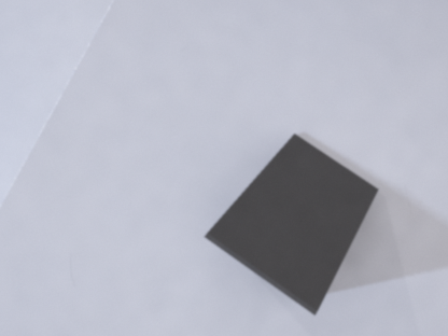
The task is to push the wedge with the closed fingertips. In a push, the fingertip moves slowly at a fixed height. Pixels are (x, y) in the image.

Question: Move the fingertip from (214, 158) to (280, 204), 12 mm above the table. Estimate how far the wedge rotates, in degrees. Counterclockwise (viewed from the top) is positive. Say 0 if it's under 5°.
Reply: -16
